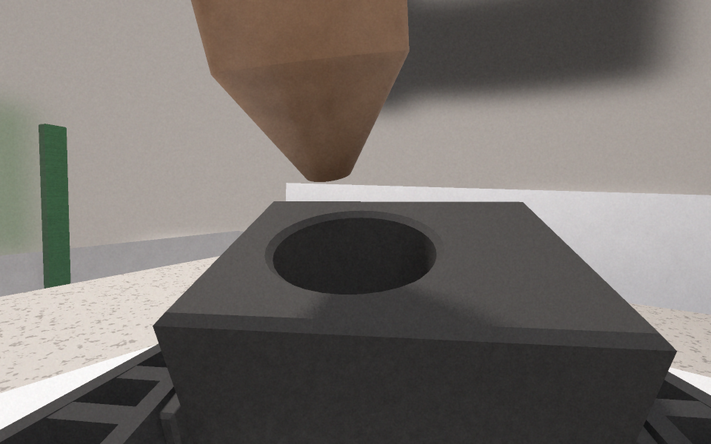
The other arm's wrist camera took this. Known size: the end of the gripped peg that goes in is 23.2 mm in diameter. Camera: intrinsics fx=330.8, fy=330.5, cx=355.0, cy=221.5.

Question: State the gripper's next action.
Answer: Swing the gripped peg's back end 4° right, pivoting on its leading end. Move the gripped peg 3 mm right and 1 mm to the far side. Then slide it straight in.
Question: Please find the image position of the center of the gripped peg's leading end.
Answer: (328, 174)
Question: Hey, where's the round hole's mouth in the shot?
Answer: (354, 242)
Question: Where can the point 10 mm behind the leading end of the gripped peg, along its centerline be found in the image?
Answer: (317, 98)
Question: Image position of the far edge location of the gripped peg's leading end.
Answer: (328, 168)
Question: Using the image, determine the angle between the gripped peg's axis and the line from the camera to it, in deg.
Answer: 74°
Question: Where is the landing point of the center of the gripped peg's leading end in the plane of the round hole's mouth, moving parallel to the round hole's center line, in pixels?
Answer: (333, 246)
